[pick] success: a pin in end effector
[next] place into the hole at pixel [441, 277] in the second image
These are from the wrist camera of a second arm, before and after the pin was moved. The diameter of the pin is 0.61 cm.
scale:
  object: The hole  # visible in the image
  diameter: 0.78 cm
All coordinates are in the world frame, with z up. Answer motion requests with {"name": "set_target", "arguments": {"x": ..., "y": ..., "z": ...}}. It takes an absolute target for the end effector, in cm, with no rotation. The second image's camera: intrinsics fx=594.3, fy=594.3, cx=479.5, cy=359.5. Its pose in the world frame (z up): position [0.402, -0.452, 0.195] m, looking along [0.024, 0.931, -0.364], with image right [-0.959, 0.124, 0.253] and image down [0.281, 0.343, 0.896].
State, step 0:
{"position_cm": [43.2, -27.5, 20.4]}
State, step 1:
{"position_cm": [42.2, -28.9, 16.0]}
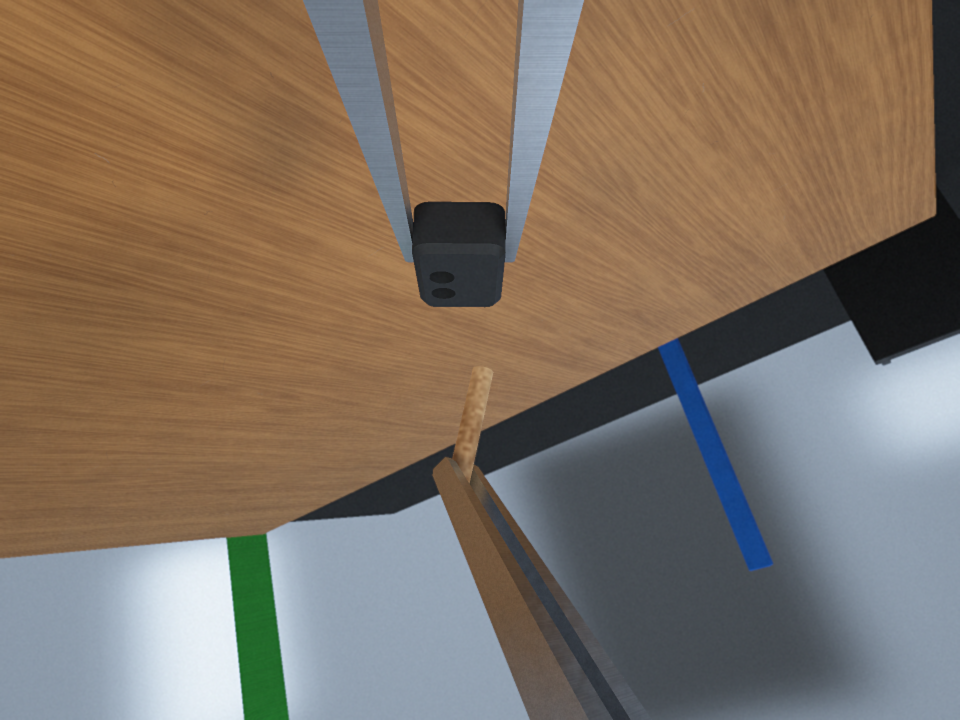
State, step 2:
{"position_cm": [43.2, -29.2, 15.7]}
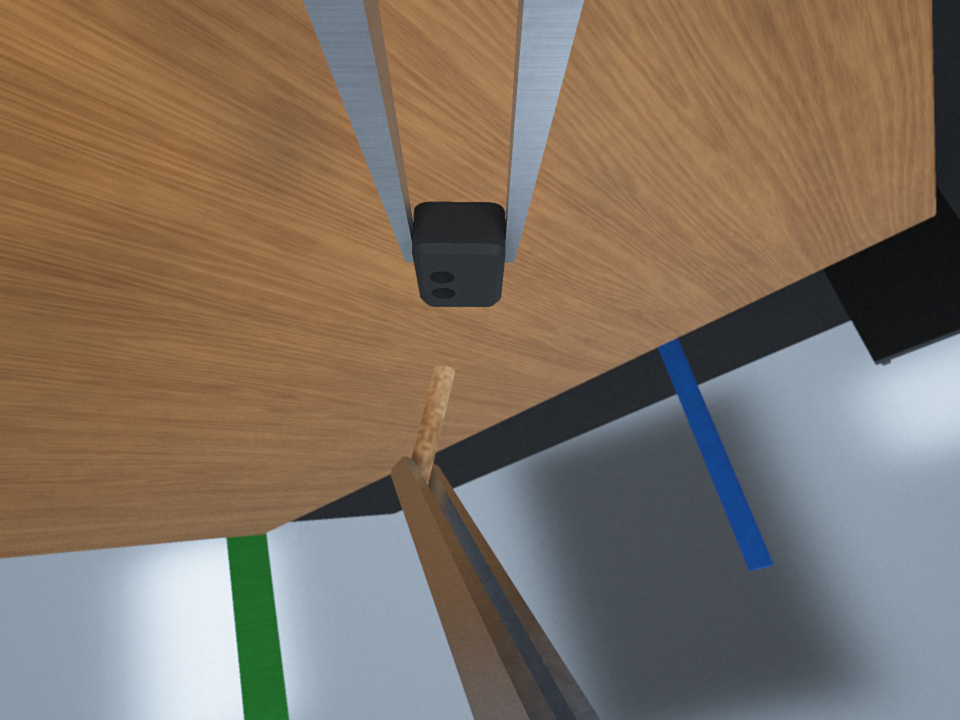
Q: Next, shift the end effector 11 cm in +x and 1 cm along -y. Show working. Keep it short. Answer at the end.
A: Now at [43.2, -29.2, 15.7]
Move by [11.0, -1.0, 0.0]
x: 43.2 + 11.0 = 54.2
y: -29.2 - 1.0 = -30.2
z: 15.7 + 0.0 = 15.7
=> {"name": "set_target", "arguments": {"x": 54.2, "y": -30.2, "z": 15.7}}
